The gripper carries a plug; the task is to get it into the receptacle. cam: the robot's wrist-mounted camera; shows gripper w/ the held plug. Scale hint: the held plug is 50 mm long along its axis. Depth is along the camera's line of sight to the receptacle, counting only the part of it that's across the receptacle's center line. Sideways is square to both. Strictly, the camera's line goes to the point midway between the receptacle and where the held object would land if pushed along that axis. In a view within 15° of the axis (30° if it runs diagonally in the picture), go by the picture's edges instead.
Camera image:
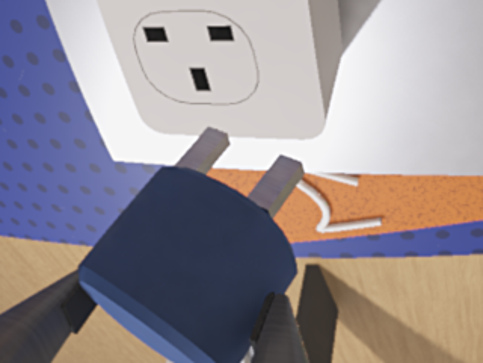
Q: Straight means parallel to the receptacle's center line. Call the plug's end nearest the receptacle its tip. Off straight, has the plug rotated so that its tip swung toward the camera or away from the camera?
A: Toward the camera

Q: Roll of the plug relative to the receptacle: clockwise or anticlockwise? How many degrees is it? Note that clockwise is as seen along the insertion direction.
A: 0.0 degrees

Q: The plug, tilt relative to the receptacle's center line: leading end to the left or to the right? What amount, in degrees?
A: 16.4 degrees right
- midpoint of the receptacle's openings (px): [194, 60]
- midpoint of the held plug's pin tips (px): [264, 173]
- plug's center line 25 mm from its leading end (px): [206, 249]
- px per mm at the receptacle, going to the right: 3.2
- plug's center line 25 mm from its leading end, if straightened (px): [240, 255]
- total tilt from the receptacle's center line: 21.7 degrees
